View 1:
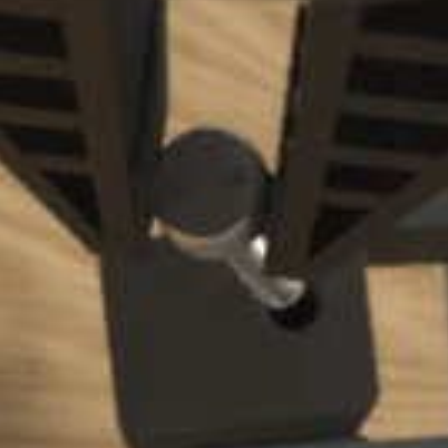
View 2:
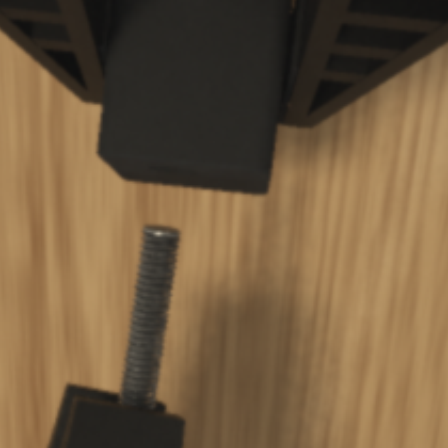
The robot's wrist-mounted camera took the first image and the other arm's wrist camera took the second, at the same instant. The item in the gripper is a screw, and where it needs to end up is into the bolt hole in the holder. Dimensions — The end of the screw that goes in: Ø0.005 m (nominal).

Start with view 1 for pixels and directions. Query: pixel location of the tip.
(278, 283)
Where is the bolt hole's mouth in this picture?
(292, 303)
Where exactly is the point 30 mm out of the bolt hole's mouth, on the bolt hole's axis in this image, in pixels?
(311, 220)
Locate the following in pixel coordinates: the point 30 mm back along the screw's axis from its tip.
(206, 185)
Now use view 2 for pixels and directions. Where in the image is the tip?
(162, 228)
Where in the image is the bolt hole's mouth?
(173, 170)
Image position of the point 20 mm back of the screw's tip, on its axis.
(139, 382)
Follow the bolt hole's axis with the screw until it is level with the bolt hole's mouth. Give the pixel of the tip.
(169, 171)
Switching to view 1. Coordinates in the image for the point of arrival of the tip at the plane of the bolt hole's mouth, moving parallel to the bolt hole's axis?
(275, 299)
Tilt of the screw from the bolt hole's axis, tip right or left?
right
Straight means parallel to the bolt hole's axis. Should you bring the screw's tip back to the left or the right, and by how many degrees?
The left, 13°
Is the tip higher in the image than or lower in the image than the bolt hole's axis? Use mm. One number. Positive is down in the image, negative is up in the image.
-0.4
